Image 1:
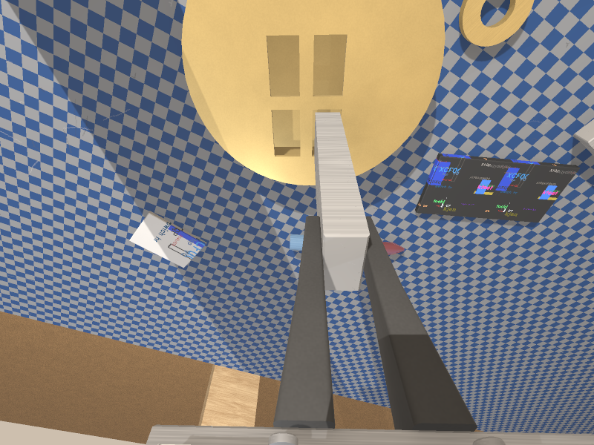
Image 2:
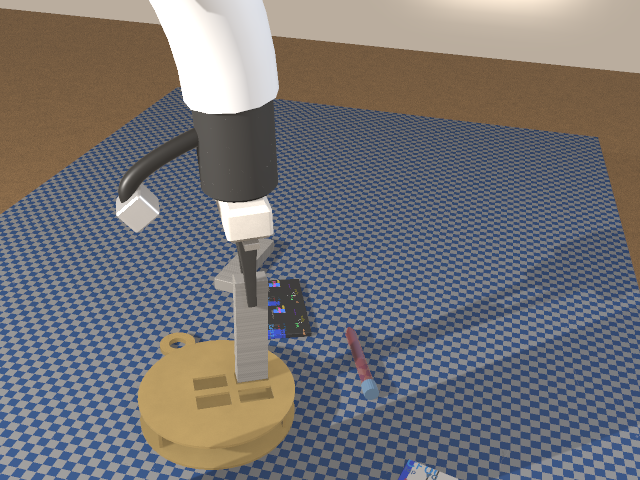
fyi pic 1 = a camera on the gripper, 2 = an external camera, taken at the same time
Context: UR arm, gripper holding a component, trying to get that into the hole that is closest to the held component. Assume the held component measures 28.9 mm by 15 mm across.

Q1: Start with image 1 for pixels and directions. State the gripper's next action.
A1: It's lined up and straight, so guide it straight in.
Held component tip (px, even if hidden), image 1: (326, 134)
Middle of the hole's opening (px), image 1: (325, 134)
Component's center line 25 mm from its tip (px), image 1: (328, 152)
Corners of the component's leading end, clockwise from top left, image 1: (316, 113), (338, 113), (335, 153), (315, 154)
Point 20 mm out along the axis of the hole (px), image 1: (327, 147)
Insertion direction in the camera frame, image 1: [0.02, -0.64, 0.77]
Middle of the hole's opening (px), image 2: (251, 376)
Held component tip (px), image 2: (251, 376)
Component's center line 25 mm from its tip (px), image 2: (251, 355)
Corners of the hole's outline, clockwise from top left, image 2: (233, 372), (265, 368), (269, 380), (236, 384)
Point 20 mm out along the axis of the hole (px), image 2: (251, 360)
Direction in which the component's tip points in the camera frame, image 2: [-0.04, 0.86, 0.50]
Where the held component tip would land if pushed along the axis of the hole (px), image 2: (251, 376)
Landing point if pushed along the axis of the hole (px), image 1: (326, 134)
